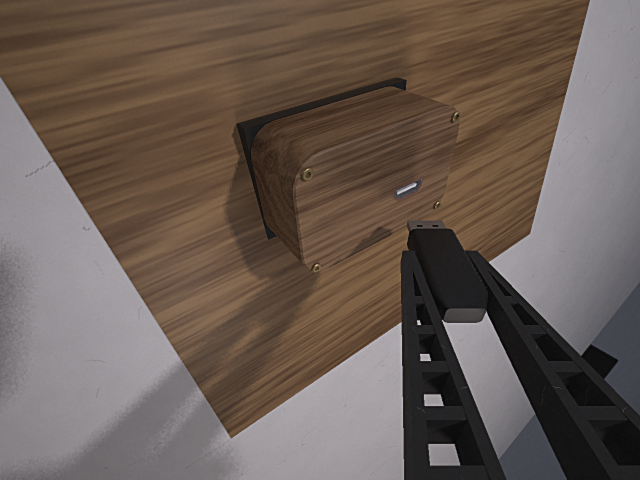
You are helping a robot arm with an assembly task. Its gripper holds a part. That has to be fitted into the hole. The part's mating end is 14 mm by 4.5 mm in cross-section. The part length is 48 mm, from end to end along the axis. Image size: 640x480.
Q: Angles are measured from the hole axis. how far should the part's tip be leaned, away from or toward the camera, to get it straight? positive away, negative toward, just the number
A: -29°
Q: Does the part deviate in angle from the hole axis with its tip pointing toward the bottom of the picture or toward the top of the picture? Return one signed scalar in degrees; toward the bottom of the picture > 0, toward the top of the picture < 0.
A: -18
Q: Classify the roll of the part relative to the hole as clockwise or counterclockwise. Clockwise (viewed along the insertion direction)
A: Clockwise
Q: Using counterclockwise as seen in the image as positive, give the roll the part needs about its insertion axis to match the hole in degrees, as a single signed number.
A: 5
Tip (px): [423, 224]
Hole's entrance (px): [408, 189]
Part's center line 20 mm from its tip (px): [437, 255]
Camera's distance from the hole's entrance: 15.1 cm
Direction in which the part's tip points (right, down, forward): [0.00, -0.59, 0.80]
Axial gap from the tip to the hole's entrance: 15.7 mm
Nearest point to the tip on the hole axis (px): [436, 206]
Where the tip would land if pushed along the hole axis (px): [396, 207]
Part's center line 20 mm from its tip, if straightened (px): [464, 251]
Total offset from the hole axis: 8.8 mm
